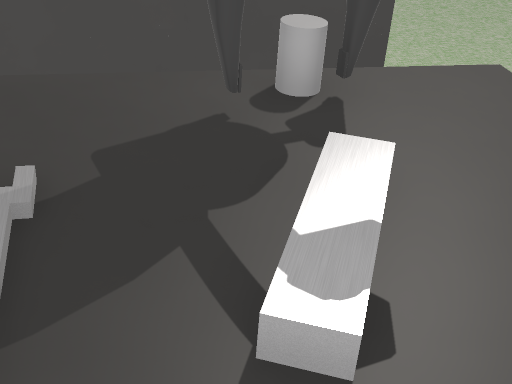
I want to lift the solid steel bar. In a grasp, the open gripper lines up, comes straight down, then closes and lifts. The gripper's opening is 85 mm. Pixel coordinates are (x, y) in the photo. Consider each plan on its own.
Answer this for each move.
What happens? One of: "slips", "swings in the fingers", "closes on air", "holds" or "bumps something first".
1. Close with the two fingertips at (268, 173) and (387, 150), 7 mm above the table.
slips
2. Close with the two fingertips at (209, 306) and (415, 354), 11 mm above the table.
swings in the fingers
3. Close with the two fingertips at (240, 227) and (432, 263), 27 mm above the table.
closes on air
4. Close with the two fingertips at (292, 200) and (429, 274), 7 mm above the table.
swings in the fingers
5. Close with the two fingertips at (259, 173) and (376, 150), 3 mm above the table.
slips
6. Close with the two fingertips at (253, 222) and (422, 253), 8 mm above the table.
holds
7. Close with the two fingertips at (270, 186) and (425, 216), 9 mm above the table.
swings in the fingers
